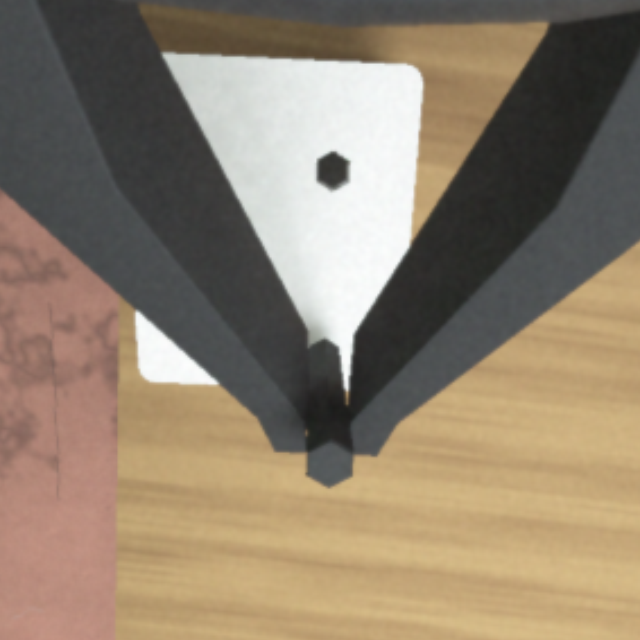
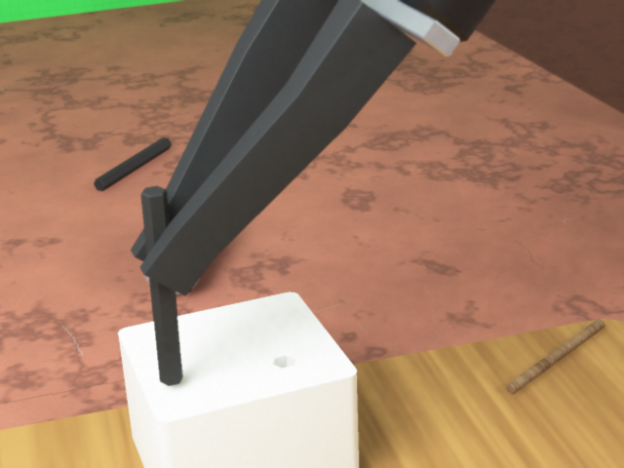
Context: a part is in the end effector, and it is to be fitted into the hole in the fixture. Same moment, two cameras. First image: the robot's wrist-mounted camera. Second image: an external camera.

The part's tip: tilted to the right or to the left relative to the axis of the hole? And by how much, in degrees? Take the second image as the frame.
Left, 1°

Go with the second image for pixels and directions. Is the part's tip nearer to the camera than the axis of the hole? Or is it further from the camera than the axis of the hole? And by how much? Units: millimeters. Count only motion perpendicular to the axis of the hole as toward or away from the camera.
Nearer, 10 mm

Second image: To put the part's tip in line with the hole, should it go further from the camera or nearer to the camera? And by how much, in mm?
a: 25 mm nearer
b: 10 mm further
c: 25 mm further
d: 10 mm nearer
b

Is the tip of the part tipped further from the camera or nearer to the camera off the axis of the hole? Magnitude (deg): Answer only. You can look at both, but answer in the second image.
Further, 1°

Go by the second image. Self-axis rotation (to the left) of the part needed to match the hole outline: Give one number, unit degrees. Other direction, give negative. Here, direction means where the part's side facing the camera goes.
0

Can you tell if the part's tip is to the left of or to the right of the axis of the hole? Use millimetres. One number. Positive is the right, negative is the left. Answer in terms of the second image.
-40

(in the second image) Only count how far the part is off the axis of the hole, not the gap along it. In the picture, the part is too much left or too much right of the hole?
Too much left
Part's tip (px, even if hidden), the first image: (324,354)
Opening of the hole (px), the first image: (332,171)
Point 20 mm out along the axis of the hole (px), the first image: (332,172)
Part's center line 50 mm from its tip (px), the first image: (327,418)
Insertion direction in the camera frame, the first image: [0.00, -0.42, 0.91]
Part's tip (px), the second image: (171,380)
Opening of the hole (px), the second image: (284,361)
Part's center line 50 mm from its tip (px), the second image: (159,253)
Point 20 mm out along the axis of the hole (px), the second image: (281,313)
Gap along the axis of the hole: 3 mm
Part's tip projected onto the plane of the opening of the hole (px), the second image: (172,387)
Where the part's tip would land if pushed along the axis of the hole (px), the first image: (324,351)
